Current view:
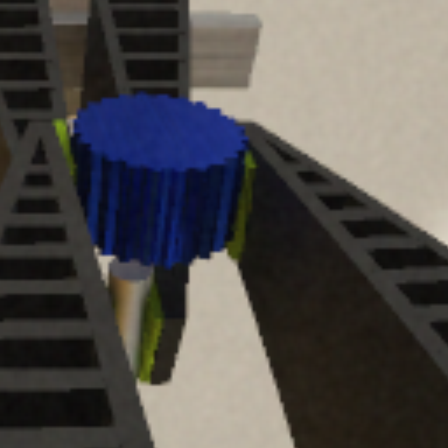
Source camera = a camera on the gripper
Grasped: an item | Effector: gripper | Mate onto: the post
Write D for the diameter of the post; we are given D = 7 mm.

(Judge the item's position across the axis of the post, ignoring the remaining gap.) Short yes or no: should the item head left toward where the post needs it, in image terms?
Yes

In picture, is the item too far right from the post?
Yes

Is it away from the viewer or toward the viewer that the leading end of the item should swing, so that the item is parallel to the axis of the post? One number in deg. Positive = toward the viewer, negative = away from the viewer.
-1

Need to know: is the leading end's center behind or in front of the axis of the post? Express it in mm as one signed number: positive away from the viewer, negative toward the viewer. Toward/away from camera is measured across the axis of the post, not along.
1

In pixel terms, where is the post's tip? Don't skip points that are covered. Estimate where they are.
(131, 268)

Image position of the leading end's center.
(150, 219)

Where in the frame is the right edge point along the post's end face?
(153, 270)

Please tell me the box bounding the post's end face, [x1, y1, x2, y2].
[108, 255, 153, 281]

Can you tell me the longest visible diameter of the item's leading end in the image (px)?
155

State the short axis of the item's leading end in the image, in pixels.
80

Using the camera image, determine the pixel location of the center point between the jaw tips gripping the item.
(139, 166)

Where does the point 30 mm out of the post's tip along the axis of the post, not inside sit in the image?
(151, 90)

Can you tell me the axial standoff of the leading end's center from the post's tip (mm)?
9

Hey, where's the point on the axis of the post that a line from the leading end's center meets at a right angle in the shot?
(136, 221)

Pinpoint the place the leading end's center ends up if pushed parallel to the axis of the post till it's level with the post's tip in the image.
(144, 266)

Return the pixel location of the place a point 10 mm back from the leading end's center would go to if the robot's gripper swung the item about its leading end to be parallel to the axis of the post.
(157, 161)

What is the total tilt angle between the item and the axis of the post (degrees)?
1
